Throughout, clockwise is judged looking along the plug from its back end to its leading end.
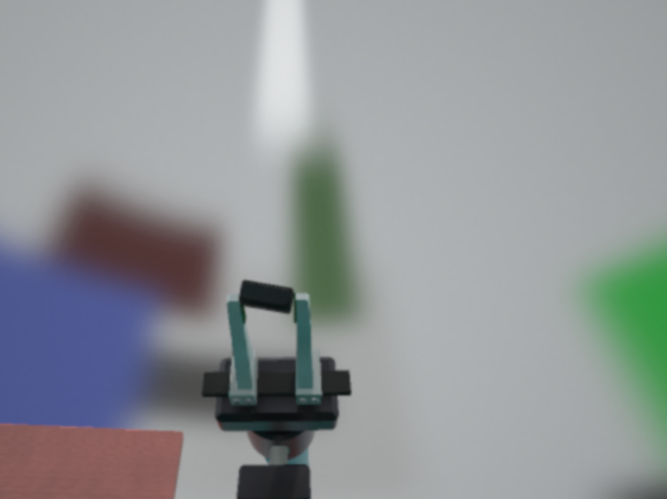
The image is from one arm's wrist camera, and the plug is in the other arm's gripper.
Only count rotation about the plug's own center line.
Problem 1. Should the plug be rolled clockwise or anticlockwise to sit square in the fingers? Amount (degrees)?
11 deg clockwise
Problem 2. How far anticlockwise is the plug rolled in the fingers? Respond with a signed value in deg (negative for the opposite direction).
11
